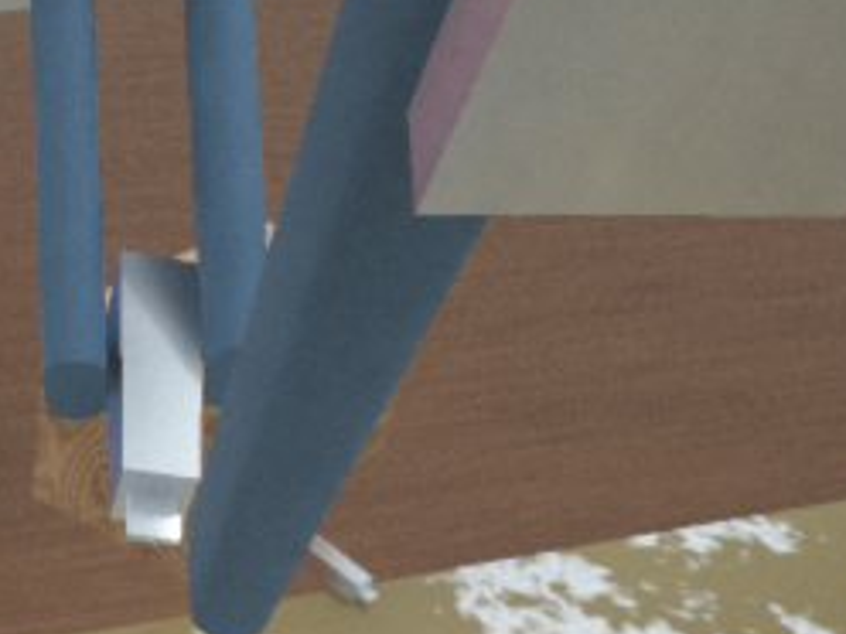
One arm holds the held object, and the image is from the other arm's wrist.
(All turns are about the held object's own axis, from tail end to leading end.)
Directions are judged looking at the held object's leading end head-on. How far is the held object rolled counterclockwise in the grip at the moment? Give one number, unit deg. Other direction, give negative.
-14
